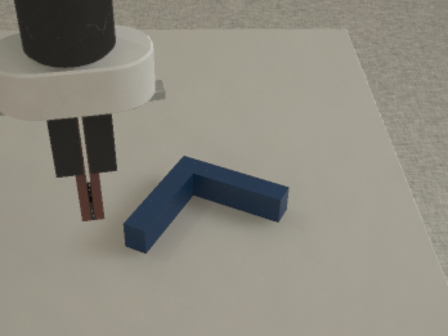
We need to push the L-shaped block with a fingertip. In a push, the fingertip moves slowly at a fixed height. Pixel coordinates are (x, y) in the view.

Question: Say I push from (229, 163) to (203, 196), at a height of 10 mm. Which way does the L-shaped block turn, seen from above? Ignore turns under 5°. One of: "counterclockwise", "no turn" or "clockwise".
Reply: no turn

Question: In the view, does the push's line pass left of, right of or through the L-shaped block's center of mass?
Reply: Through it

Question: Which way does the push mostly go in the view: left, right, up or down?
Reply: down
